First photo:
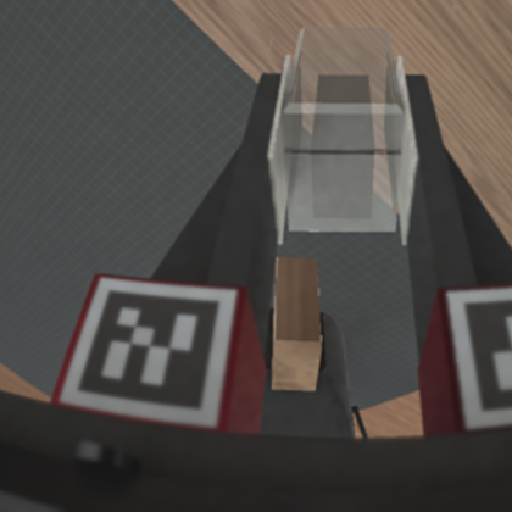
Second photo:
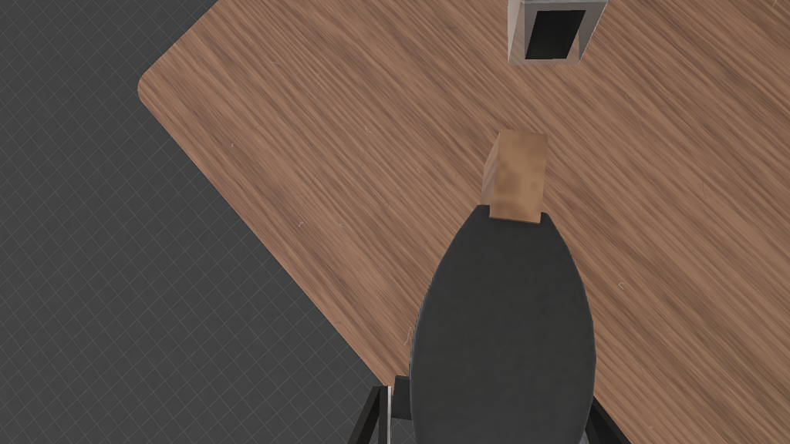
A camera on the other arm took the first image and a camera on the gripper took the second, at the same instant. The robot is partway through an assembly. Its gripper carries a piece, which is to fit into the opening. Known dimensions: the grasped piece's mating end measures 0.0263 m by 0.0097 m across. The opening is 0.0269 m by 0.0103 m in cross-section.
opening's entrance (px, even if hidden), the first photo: [342, 174]
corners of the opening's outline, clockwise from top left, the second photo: [537, 10], [586, 9], [566, 58], [524, 59]
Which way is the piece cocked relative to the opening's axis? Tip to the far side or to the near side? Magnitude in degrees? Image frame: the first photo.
far side, 1°
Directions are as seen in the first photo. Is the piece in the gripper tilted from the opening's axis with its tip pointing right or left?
right
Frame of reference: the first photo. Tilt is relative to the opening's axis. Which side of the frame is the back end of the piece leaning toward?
Left
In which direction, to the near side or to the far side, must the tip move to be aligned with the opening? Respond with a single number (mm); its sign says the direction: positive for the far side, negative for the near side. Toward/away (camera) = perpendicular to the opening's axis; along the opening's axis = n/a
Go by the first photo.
6
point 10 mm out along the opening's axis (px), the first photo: [342, 213]
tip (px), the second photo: [514, 148]
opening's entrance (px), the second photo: [552, 36]
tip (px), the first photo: [297, 296]
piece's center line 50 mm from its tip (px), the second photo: [489, 378]
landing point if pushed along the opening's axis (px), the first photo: [290, 195]
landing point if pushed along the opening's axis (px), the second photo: [513, 24]
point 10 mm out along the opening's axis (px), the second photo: [553, 77]
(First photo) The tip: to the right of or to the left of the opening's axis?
left
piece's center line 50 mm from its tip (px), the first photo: [287, 408]
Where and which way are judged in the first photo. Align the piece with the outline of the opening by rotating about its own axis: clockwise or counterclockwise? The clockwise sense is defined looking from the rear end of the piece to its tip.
counterclockwise
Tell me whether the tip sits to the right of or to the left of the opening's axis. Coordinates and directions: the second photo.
left
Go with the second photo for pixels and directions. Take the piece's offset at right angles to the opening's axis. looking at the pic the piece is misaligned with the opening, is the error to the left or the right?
to the left
